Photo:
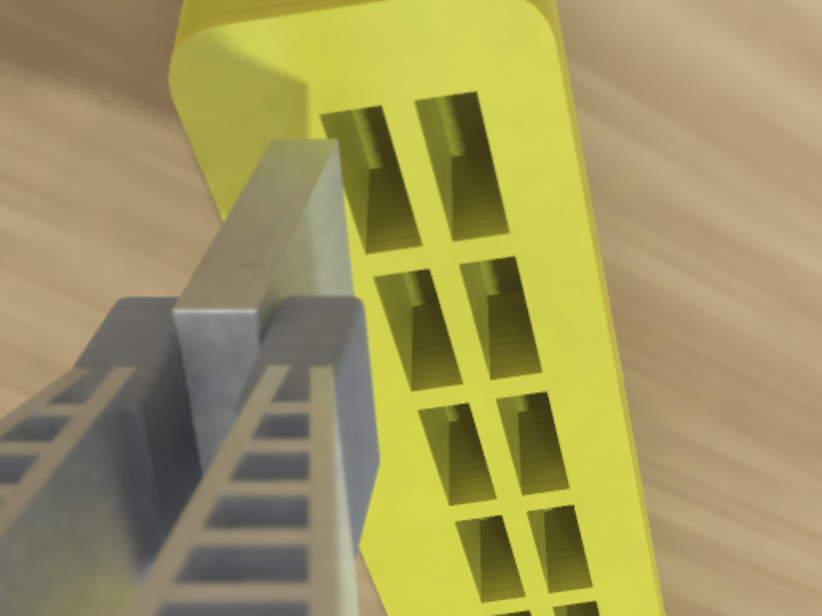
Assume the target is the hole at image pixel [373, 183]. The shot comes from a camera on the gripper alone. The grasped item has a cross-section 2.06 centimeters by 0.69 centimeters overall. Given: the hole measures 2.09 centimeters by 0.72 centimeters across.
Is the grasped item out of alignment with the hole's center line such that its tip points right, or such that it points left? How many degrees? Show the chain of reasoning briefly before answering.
Tip at (316, 229)
30 mm back along its center line: (261, 353)
If it were straight, that would be at (298, 429)
The difference has a component of 40.2 px left
At about 10.95 px/mm, that's 40.2 / 10.95 = 3.7 mm
Its tail end leans asin(3.7 / 30) = 7° that way, so its tip points right
=> right, 7°
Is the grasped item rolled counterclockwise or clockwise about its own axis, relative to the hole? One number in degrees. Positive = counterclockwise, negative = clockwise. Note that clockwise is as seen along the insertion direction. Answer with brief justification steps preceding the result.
Across its tip, its midline runs from (284, 229) to (347, 229)
Matched to the hole, that would run from (285, 233) to (346, 225)
So it's rolled about 8° clockwise
=> -8
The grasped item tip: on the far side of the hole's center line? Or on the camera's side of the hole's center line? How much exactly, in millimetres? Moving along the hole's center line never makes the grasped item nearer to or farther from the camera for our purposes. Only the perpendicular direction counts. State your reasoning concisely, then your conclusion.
Tip at (316, 229), hole at (373, 183)
Gap along the axis ≈ 13.8 mm
Pushed straight in, it lands at (322, 153)
Its miss has a component of 24.6 px towards the camera
Scale that way ≈ 6.91 px/mm
Offset = 24.6 / 6.91 = 3.6 mm
=> camera's side, 3.6 mm
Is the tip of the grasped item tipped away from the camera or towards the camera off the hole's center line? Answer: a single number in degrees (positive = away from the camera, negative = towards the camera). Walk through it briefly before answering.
If it were straight, the grasped item would be seen about 40° from end-on
It's seen about 24° from end-on
Its tail end leans 40 - 24 = 16° towards the camera, so its tip points away from the camera
=> 16
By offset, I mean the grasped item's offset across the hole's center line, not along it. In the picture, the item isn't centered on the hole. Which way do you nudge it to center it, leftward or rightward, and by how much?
Rightward, 6.0 mm
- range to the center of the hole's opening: 18.3 cm
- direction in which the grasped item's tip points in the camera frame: [-0.03, -0.51, 0.86]
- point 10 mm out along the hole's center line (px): (370, 237)
